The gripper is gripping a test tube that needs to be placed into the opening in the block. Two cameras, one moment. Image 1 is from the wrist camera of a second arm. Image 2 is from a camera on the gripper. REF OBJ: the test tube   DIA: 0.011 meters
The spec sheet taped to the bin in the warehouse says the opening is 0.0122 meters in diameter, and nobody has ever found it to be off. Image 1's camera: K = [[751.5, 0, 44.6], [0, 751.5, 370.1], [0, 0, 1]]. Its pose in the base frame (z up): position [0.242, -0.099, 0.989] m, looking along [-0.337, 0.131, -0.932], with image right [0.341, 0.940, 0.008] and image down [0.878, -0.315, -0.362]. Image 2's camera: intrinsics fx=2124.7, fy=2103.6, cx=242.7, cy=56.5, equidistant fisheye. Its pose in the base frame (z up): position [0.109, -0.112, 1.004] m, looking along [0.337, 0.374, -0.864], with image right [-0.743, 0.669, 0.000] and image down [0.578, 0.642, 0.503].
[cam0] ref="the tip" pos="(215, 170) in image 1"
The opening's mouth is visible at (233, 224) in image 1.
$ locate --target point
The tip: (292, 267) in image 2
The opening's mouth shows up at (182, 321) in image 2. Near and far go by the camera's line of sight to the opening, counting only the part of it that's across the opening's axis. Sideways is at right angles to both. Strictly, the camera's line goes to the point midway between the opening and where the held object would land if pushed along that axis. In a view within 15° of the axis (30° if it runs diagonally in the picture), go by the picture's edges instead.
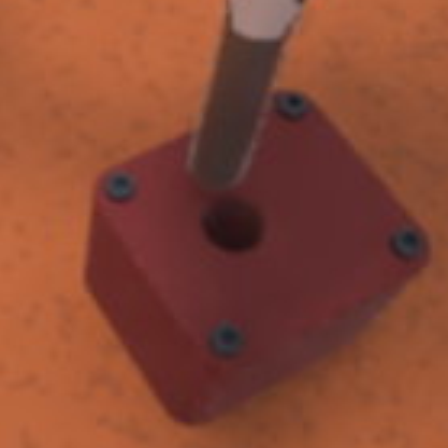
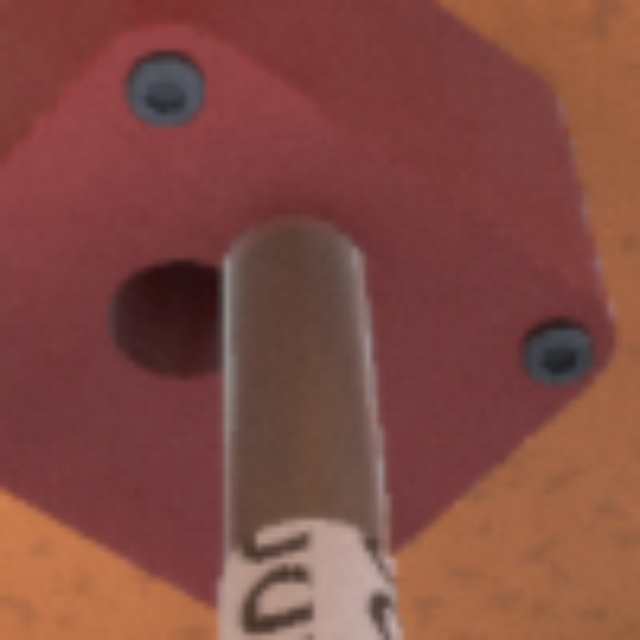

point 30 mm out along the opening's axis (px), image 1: (281, 117)
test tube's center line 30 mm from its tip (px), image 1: (250, 48)
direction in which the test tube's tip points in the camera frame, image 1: [0.03, 0.38, 0.92]
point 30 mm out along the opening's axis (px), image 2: (172, 578)
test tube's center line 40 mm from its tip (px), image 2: (309, 615)
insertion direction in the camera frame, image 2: [0.00, -0.50, 0.86]
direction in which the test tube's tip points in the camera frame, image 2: [-0.01, -0.47, 0.88]
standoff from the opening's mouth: 2.1 mm
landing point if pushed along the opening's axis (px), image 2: (292, 252)
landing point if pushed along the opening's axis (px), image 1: (212, 176)
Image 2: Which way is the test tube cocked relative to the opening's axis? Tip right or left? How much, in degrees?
0°
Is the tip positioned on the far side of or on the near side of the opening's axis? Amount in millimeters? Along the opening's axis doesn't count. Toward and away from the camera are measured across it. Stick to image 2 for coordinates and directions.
near side, 6.9 mm
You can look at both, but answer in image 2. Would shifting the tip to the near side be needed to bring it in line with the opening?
no
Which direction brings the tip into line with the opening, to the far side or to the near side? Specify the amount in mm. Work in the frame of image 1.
near side, 8.7 mm
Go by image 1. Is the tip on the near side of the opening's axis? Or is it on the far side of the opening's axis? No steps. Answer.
far side
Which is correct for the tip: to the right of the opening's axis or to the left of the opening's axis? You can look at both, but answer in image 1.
left
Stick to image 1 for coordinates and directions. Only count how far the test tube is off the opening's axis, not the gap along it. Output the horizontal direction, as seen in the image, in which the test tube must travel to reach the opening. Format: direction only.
right
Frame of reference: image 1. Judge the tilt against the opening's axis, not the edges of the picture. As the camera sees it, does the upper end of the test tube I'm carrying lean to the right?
No
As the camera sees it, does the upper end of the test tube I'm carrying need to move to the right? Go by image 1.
Yes
